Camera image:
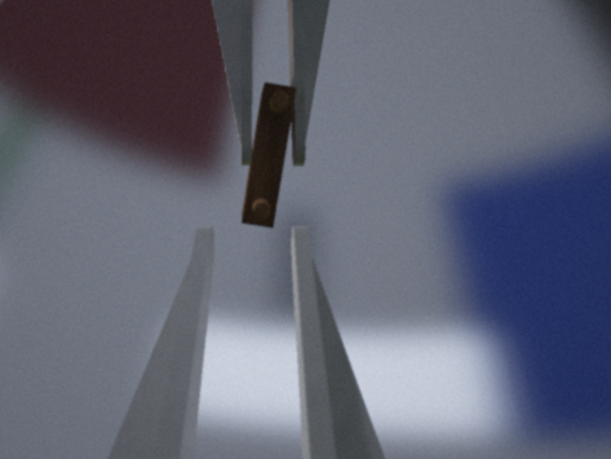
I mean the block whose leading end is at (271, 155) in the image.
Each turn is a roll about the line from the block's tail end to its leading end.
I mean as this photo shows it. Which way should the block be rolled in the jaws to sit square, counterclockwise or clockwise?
Counterclockwise

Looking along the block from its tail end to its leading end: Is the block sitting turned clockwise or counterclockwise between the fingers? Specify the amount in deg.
Counterclockwise, 9°

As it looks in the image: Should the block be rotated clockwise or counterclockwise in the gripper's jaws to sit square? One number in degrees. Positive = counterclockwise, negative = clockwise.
9

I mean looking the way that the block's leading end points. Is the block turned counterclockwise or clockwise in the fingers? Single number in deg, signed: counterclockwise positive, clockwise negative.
9
